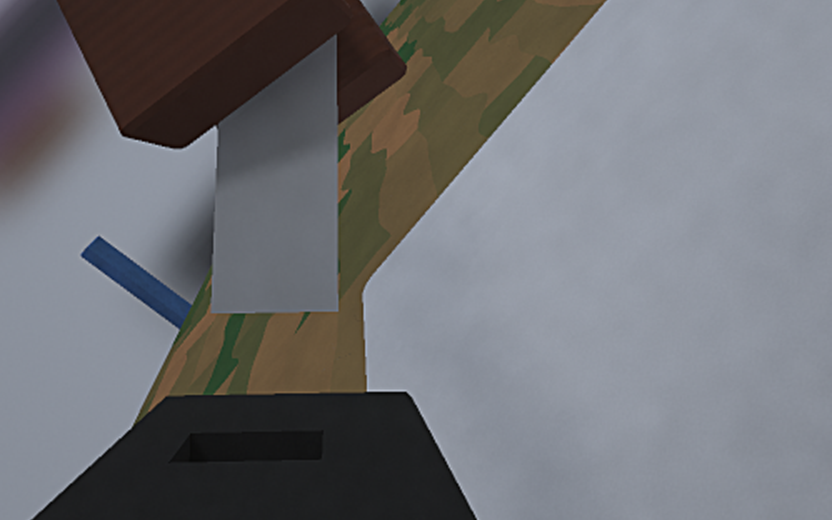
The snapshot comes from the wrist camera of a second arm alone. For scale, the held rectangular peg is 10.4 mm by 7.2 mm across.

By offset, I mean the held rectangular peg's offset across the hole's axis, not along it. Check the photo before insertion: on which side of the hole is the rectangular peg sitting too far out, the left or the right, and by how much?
The right, 1.9 mm

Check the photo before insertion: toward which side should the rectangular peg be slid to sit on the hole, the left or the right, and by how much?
The left, 1.9 mm
